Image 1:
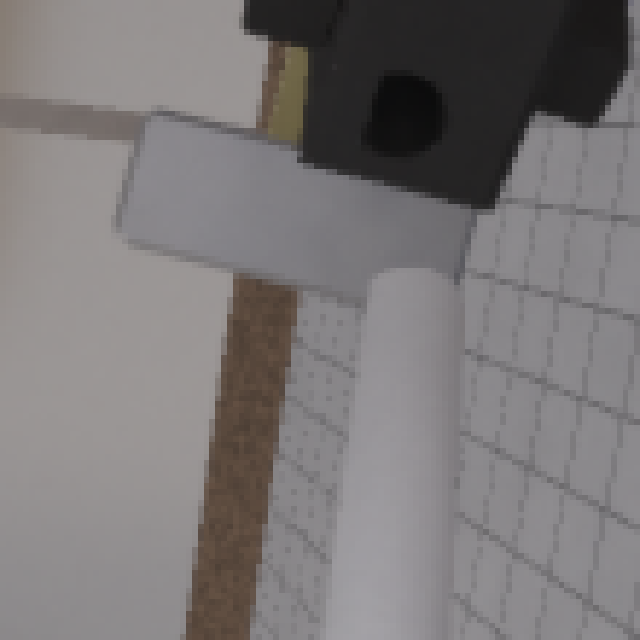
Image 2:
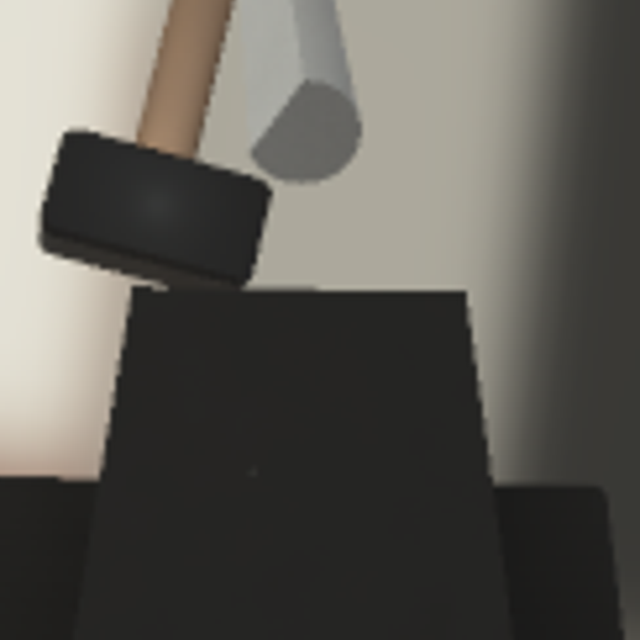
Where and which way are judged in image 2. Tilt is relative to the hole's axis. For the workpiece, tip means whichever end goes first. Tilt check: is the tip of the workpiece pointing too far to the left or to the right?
right

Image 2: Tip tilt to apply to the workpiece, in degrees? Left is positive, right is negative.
+4°

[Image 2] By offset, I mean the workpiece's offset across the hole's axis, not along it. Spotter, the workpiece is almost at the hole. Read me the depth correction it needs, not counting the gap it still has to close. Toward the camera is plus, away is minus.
-4.9 mm

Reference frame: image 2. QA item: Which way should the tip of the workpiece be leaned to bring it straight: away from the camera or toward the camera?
The tip should be leaned 2° away from the camera.

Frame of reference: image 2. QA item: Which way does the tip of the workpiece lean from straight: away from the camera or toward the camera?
The tip leans 2° toward the camera.

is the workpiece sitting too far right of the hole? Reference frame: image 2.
yes
